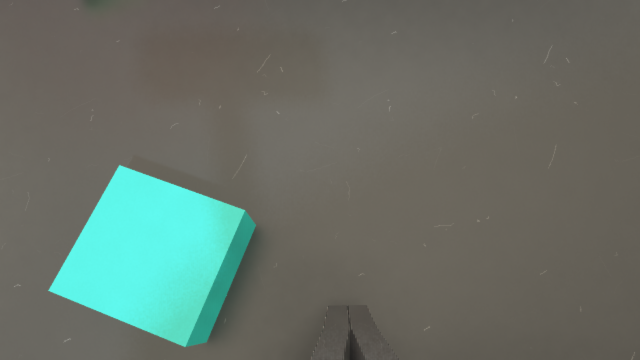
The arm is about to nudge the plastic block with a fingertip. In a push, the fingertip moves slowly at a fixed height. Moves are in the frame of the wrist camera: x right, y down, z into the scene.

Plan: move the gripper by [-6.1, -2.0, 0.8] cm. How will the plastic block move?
It slides along with almost no turn.
